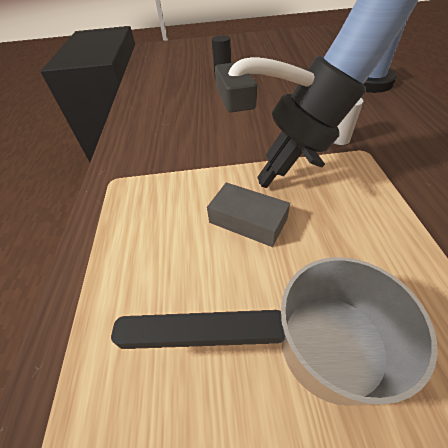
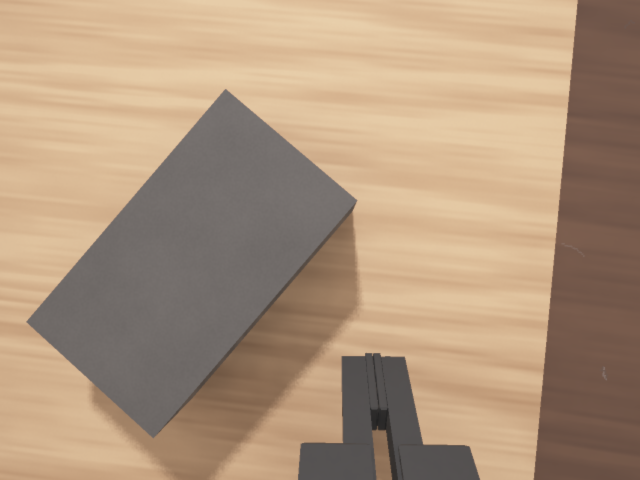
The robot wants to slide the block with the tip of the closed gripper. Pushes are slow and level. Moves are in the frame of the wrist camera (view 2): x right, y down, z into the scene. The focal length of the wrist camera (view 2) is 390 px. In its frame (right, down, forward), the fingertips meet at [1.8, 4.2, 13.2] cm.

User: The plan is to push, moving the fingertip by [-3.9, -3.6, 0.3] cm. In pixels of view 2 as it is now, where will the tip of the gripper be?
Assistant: [258, 255]

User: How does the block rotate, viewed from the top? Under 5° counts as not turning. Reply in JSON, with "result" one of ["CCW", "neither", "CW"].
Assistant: {"result": "CCW"}

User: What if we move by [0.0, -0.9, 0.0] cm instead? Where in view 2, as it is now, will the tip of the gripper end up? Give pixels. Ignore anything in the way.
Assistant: [372, 335]
